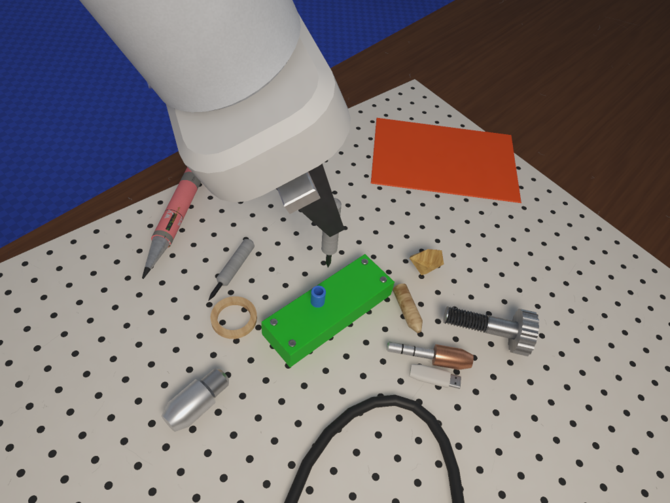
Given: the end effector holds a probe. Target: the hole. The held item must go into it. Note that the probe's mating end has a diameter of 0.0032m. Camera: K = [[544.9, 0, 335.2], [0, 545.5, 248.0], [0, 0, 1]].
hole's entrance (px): x=318, y=291
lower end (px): x=328, y=267
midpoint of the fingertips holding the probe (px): x=331, y=219
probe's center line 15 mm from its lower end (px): x=329, y=251
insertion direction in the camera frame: [-0.08, 0.61, 0.78]
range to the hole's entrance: 33.9 cm
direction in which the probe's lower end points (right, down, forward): [-0.06, 0.64, 0.77]
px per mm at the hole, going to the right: 1.6
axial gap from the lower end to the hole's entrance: 23.0 mm
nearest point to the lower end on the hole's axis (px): x=320, y=269
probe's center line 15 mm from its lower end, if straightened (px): x=329, y=251
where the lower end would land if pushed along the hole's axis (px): x=325, y=289

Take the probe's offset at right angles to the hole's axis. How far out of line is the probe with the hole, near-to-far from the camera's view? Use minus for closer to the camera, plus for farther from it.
+2.2 mm

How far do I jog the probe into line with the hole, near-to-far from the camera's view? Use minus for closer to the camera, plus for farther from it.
-2.2 mm

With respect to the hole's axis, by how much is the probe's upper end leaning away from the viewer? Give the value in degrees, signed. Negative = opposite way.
1.7

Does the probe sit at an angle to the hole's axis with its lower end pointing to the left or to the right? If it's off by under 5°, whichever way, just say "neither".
neither
